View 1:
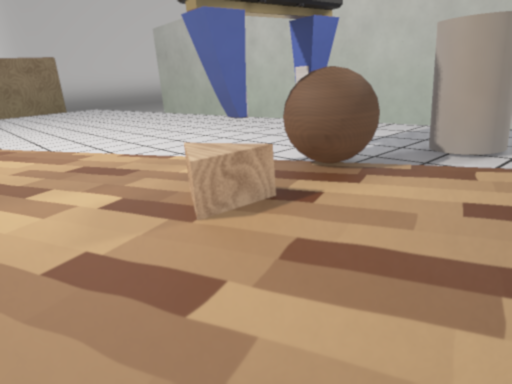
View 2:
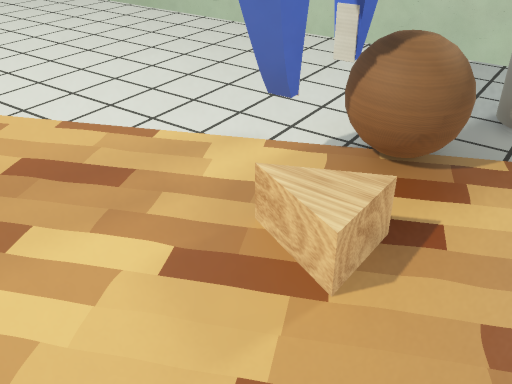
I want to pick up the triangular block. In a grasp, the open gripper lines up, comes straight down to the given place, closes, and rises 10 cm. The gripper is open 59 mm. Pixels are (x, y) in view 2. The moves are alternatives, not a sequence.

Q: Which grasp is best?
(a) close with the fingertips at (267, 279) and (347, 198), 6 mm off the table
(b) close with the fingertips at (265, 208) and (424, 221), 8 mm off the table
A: (a)

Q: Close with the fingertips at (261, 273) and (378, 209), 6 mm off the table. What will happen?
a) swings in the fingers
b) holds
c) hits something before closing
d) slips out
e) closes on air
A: b

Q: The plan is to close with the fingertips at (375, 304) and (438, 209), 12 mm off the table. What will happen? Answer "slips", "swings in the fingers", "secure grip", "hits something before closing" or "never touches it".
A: never touches it

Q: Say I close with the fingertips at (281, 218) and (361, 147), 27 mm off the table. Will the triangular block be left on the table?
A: Yes

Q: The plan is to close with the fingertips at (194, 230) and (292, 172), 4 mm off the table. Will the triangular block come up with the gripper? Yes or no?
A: No

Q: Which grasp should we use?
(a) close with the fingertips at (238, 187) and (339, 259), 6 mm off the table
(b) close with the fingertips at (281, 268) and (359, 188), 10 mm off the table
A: (b)

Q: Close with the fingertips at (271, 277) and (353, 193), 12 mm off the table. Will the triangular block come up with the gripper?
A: Yes.

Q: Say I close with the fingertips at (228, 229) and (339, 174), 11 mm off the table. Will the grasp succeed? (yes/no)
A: yes

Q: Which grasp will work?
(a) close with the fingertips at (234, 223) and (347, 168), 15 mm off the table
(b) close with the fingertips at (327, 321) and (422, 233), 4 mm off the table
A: (a)
